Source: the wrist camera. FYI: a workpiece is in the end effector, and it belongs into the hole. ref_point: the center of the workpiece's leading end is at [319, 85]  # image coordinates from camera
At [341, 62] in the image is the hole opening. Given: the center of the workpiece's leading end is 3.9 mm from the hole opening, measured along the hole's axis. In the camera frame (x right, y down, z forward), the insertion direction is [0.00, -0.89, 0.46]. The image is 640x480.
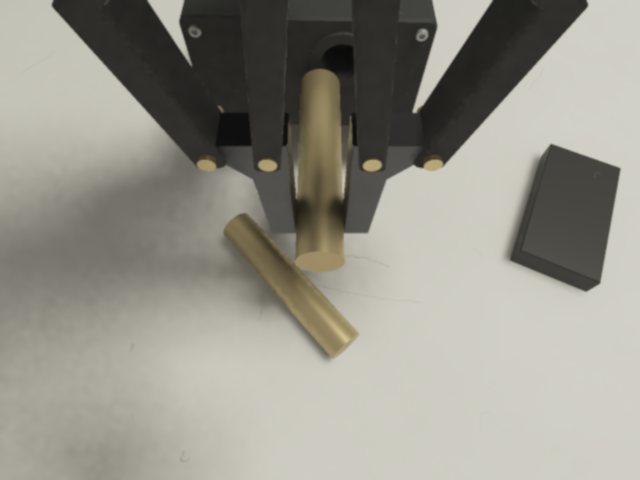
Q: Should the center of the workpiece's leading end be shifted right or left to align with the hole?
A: Right

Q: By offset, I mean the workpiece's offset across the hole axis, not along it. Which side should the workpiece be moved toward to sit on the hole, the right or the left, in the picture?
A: right

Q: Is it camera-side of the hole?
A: No.

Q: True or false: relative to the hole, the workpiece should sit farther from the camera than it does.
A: False

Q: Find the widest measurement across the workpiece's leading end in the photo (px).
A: 39 px

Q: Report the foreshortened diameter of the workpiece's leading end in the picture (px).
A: 31 px

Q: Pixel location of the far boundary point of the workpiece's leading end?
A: [320, 100]

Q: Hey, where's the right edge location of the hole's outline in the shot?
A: [362, 61]

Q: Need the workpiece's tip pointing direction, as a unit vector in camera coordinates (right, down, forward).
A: [0.00, -0.89, 0.46]

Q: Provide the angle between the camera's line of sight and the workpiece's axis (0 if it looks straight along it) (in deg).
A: 42°

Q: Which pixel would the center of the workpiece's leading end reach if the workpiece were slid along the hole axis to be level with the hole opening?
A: [319, 78]

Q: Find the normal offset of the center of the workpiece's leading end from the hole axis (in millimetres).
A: 11.5 mm
